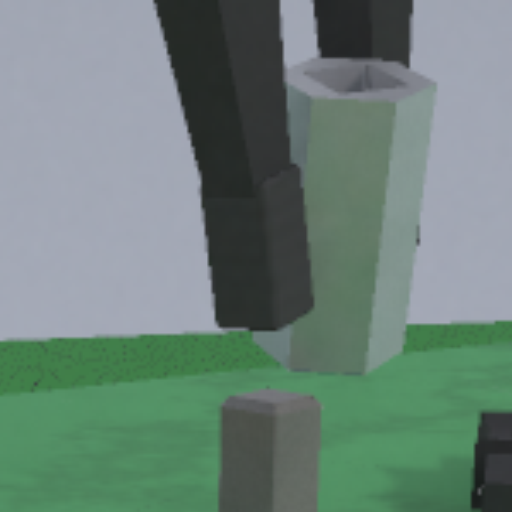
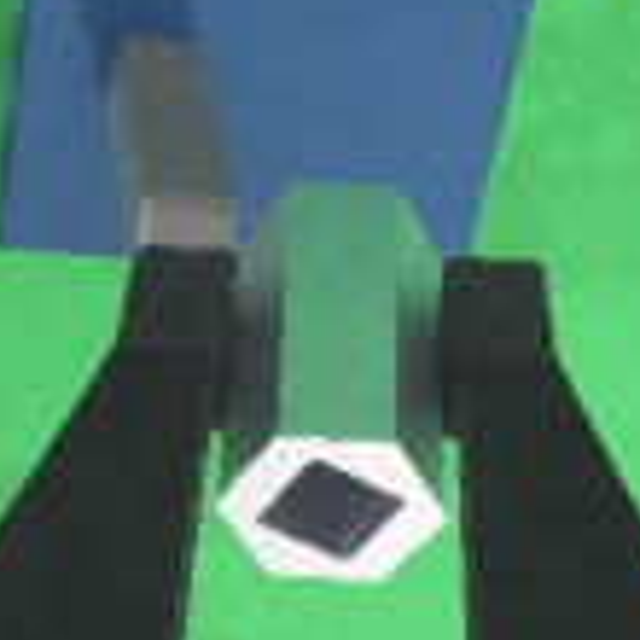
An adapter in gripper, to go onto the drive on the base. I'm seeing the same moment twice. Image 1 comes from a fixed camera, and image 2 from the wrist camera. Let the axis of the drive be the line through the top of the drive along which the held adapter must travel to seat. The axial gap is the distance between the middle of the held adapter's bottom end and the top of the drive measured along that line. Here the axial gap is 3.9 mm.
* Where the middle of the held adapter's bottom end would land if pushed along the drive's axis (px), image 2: (334,231)
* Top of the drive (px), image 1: (271,395)
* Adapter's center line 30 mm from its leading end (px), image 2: (332,476)
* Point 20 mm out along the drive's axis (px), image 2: (207,357)
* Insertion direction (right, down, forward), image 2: [-0.16, -0.53, 0.83]
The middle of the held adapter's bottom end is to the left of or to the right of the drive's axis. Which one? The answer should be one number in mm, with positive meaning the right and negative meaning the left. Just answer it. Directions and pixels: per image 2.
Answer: +14.5
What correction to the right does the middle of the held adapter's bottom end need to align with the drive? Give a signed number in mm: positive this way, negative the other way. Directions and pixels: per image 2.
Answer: -14.5
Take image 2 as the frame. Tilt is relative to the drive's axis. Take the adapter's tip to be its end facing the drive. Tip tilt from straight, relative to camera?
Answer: 7° toward the camera.
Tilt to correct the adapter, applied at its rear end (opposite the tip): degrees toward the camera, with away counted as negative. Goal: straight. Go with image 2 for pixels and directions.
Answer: 7°
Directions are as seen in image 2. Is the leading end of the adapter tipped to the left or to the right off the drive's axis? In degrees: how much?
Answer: Right, 12 deg
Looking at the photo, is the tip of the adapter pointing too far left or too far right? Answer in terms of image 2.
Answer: It's pointing too far right.
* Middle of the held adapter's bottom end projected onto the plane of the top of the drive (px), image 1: (326,377)
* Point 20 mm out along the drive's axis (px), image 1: (276,230)
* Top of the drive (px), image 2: (185,243)
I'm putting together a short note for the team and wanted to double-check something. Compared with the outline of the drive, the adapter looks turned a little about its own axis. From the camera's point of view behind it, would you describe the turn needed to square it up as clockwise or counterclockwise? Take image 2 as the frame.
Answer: Counterclockwise
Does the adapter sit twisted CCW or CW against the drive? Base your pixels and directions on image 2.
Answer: It sits twisted 22° CW.
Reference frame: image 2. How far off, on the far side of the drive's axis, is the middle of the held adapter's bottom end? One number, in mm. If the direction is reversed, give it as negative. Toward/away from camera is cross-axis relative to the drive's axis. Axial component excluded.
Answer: +2.8
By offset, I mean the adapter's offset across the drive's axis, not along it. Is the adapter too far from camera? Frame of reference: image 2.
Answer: Yes
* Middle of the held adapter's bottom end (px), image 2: (340,251)
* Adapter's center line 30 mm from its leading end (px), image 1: (351,113)
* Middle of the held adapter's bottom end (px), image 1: (327,347)
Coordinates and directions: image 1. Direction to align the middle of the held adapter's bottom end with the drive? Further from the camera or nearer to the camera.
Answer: Nearer
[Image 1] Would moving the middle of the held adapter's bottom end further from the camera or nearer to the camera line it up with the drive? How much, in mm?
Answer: Nearer, 13.0 mm
